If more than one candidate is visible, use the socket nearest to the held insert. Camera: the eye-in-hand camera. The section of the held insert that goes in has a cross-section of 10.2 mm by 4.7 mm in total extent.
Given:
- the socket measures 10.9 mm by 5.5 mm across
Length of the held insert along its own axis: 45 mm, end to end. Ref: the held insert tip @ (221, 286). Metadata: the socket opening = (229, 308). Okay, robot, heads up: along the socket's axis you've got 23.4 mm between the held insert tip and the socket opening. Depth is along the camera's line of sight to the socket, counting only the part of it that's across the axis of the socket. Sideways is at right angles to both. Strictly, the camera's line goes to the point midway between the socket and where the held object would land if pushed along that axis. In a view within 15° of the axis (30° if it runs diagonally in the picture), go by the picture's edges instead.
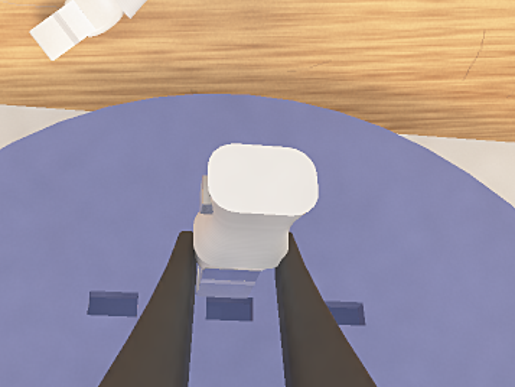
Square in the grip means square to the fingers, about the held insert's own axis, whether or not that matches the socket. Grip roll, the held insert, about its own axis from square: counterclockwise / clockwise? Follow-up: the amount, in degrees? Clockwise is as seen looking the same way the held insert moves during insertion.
0°

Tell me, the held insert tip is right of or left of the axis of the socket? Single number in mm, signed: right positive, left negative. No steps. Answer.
-3.4

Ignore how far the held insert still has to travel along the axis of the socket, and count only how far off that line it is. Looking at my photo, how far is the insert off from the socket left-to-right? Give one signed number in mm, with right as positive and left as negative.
-3.4 mm

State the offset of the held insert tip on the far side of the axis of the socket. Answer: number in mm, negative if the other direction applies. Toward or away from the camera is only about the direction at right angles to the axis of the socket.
-5.1

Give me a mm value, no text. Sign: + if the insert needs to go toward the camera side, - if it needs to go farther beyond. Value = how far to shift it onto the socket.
-5.1

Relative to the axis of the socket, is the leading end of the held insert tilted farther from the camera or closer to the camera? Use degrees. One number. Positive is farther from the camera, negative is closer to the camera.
0

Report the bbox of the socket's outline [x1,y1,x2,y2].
[205, 295, 253, 321]

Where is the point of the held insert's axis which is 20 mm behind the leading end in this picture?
(237, 246)

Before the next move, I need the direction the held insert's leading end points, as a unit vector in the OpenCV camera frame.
[-0.15, 0.59, 0.80]

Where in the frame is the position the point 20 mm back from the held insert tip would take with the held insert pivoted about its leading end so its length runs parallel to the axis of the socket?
(236, 245)

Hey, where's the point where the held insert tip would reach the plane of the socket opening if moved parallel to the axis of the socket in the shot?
(207, 323)

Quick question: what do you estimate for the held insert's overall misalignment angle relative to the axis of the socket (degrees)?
0
